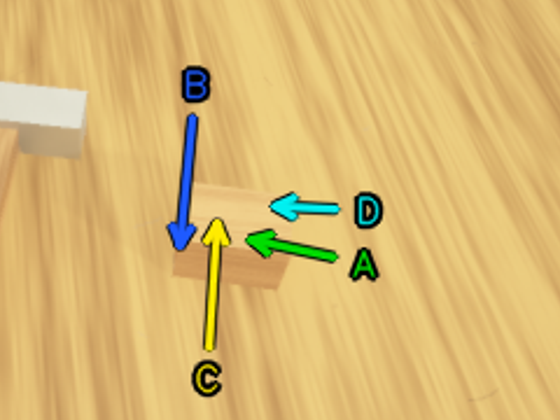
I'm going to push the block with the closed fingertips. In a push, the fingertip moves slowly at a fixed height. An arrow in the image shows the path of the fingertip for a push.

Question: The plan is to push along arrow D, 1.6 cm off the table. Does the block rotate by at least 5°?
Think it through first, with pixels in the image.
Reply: The push goes from [335, 209] to [275, 206].
In the image, it goes mostly left.
The center of mass is at [231, 235]. Projected to the push's height, it's at [232, 231].
The push's line passes above the center of mass.
Pushing left, above the center of mass, turns it counterclockwise.
Answer: Yes.
